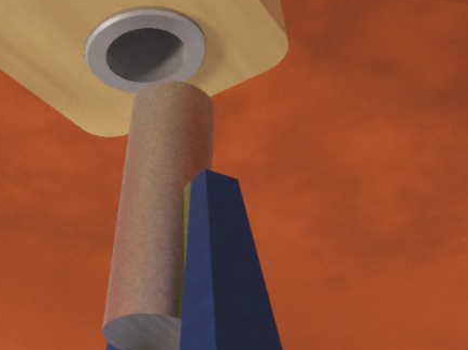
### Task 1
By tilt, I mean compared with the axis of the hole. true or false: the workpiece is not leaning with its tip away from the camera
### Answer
false
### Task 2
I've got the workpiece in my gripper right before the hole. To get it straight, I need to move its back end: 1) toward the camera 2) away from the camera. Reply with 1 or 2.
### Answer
2
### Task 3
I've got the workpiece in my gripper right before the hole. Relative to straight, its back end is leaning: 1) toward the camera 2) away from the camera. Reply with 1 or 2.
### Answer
1
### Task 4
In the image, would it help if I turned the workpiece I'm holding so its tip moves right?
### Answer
No
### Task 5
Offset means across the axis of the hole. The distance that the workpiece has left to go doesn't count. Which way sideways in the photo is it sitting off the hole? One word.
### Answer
right
